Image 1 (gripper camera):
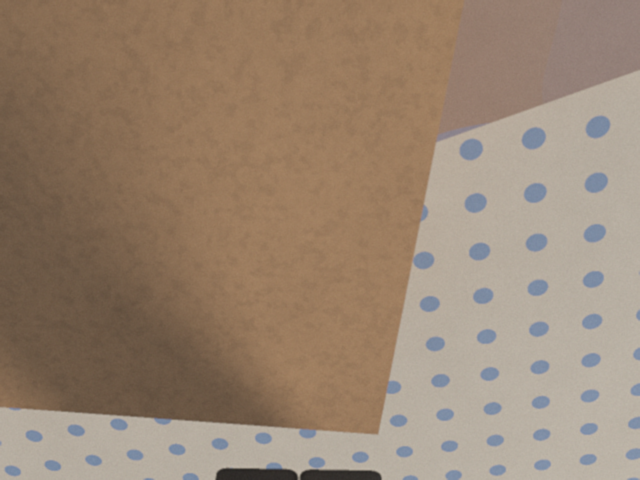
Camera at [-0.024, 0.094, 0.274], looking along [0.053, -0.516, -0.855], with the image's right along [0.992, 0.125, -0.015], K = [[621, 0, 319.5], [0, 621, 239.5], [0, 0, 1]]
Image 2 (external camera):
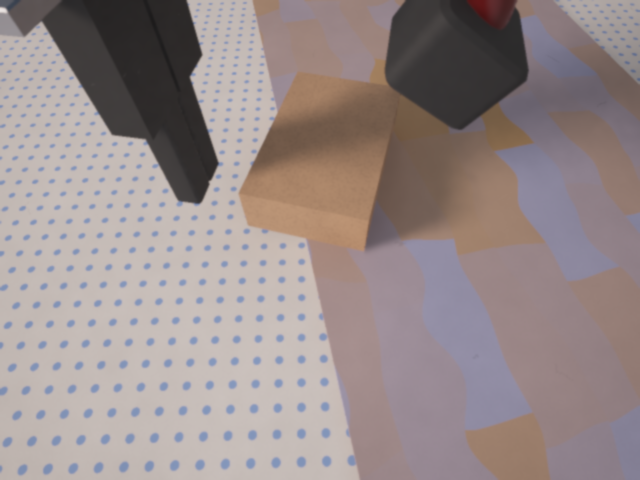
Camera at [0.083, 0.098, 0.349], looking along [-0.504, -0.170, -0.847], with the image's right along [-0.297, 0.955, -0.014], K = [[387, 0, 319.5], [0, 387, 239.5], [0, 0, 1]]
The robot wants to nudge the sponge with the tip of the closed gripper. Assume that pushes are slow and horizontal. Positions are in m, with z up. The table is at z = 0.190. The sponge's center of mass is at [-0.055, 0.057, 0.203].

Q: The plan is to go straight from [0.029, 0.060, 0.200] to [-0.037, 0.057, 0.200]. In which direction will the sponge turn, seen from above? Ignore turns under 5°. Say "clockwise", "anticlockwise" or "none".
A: none
